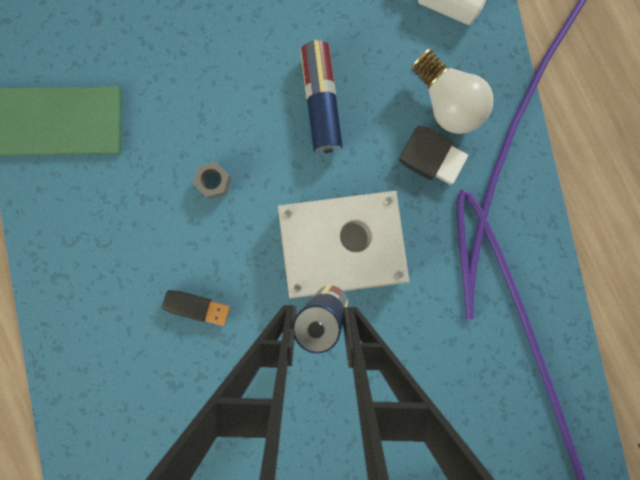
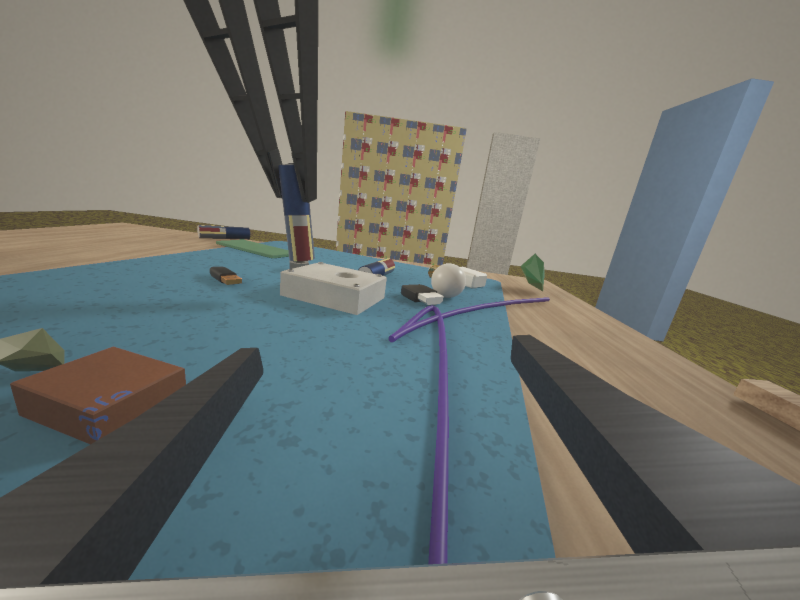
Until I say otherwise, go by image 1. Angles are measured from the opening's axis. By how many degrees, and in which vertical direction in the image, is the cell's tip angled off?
3° up
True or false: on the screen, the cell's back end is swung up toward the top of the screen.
False
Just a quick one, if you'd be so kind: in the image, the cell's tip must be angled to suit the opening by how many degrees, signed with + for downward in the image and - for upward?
+3°
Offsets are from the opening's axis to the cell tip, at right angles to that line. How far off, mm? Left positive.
15.6 mm
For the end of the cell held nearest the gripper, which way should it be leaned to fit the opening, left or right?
right
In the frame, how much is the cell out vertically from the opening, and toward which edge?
36.4 mm, toward the bottom edge
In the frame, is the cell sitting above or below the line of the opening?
Below
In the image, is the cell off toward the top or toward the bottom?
Bottom
